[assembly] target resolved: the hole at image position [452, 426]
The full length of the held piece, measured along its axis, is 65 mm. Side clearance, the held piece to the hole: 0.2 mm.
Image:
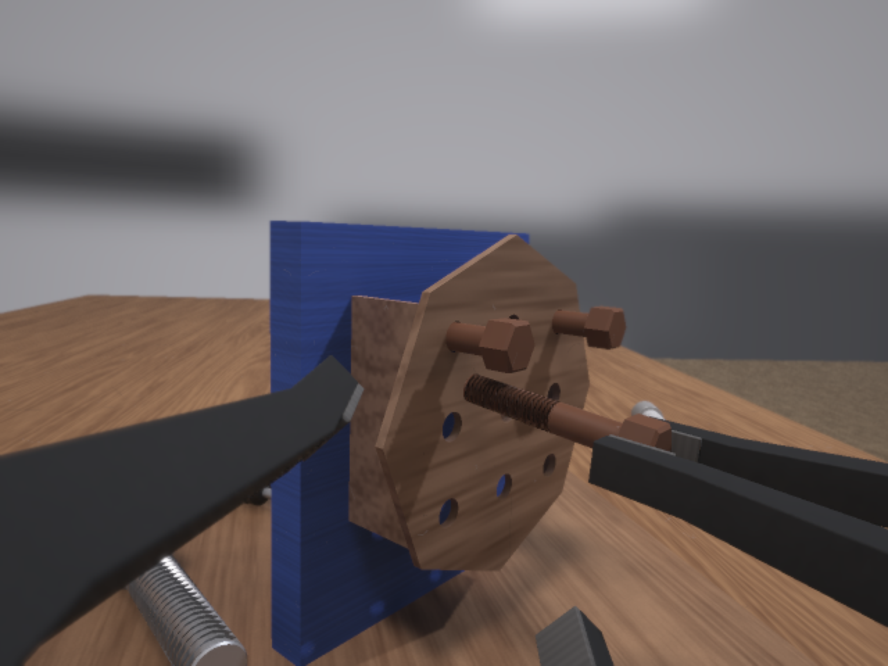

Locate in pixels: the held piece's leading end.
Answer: (471, 387)

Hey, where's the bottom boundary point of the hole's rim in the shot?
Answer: (448, 441)

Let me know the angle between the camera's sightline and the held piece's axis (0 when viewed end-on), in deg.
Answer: 55°

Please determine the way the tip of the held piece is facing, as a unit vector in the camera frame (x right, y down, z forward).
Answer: [-0.75, -0.22, 0.62]

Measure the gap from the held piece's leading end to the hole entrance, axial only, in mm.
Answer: 8 mm

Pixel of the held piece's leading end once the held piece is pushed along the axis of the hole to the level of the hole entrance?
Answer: (452, 383)

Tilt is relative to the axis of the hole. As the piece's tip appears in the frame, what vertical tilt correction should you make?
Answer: Tip tilted down

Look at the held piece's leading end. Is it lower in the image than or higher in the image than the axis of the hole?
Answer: higher

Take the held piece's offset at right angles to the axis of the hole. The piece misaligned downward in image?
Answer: No

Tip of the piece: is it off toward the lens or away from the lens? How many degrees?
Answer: Toward the lens, 2°

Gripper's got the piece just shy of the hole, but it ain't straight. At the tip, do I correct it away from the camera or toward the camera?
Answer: Away

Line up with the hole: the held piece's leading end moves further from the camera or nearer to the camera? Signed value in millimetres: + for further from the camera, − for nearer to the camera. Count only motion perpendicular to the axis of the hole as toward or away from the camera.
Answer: 6

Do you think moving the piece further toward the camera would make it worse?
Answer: Yes
